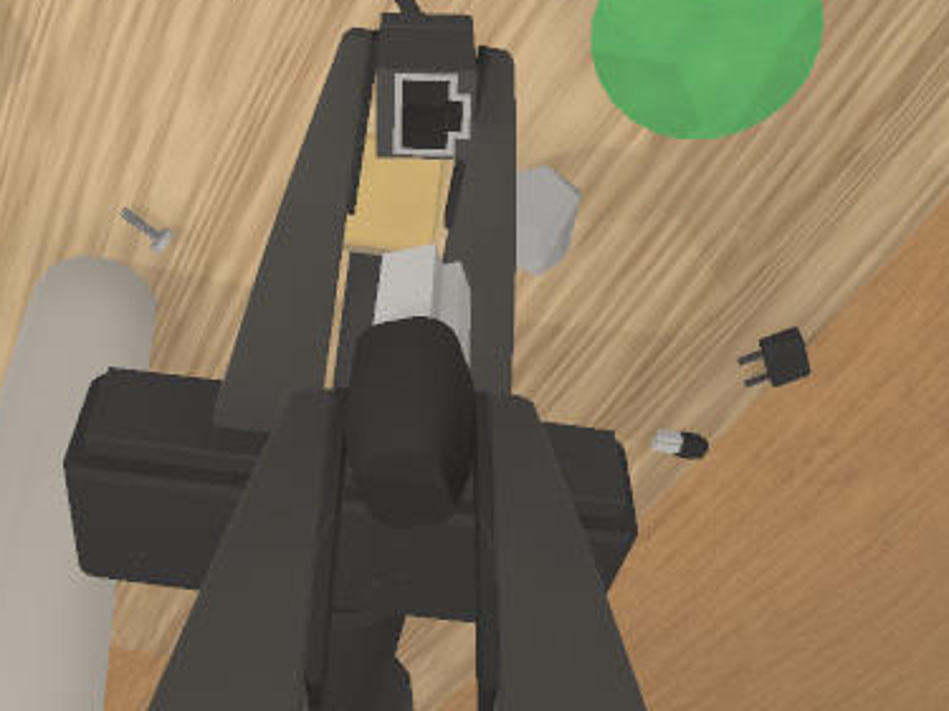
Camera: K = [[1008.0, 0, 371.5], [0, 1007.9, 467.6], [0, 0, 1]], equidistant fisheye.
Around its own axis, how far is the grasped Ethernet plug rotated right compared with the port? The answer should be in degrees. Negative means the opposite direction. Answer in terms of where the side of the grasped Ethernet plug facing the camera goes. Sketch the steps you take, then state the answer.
Across its tip, its midline runs from (388, 290) to (457, 277)
Matched to the port, that would run from (387, 282) to (458, 286)
So it's rolled about 18° left
So: -18
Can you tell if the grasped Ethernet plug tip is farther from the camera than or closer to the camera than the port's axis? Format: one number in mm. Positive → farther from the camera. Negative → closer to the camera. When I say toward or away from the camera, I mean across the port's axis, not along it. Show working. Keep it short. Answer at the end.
Tip at (422, 284), port at (425, 115)
Gap along the axis ≈ 40.8 mm
Pushed straight in, it lands at (425, 124)
Its miss has a component of 9.5 px farther from the camera
Scale that way ≈ 5.58 px/mm
Offset = 9.5 / 5.58 = 1.7 mm
So: 1.7
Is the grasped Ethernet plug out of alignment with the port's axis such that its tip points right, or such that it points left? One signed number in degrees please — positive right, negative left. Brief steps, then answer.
Tip at (422, 284)
30 mm back along its center line: (407, 465)
If it were straight, that would be at (419, 465)
The difference has a component of 12.0 px left
At about 9.78 px/mm, that's 12.0 / 9.78 = 1.2 mm
Its rear end leans asin(1.2 / 30) = 2° that way, so its tip points right
So: 2
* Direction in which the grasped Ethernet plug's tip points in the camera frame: [0.09, -0.75, 0.66]
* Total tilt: 2 degrees
